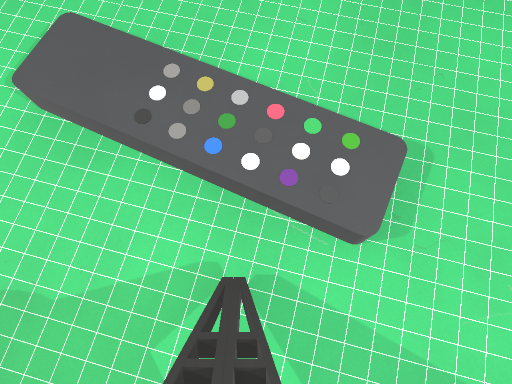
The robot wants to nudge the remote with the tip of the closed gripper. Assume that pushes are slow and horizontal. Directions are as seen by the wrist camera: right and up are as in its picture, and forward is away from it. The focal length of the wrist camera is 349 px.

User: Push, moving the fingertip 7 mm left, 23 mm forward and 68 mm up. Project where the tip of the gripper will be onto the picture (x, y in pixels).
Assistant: (221, 110)

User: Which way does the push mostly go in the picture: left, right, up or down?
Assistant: up

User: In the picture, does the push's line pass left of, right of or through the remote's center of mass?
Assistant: Right of it

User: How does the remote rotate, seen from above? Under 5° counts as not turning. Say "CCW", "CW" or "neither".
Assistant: CCW
